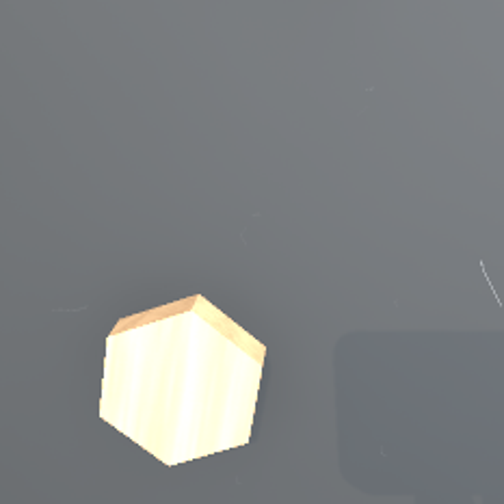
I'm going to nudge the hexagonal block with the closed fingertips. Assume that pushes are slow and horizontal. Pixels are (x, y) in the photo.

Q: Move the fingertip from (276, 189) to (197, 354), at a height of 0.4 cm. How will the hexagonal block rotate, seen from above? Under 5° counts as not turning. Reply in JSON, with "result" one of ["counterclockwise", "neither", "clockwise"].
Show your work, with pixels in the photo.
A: In the photo, it goes mostly down.
The center of mass is at (183, 381). Projected to the push's height, it's at (185, 377).
The push's line passes through the center of mass.
Pushing down, through the center of mass, slides it with almost no turn.
Answer: {"result": "neither"}
